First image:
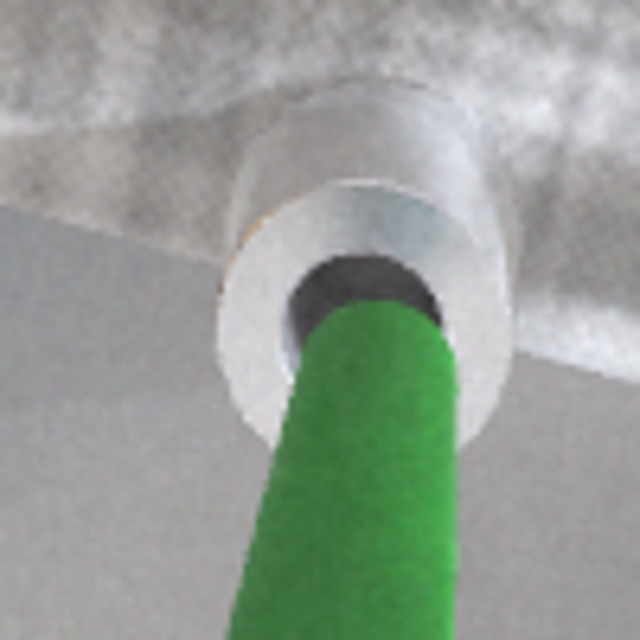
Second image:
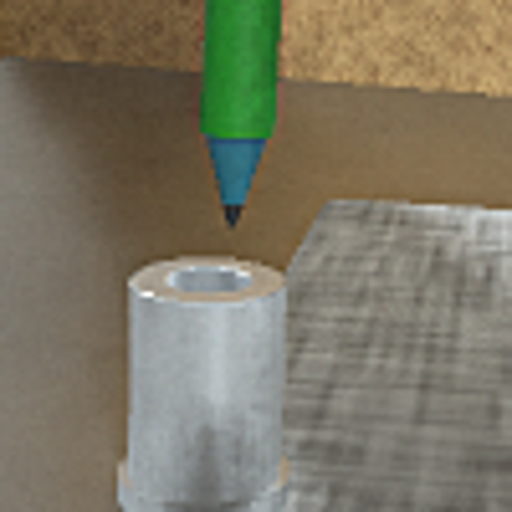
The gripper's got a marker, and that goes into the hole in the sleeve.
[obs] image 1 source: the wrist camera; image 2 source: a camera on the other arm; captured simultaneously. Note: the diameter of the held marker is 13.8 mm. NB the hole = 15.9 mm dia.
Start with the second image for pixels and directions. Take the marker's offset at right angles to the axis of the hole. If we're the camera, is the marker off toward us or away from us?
toward us

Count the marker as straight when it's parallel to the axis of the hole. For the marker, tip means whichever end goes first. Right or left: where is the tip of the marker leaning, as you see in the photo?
left

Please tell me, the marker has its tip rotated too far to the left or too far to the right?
Too far to the left.

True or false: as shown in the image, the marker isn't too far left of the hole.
True
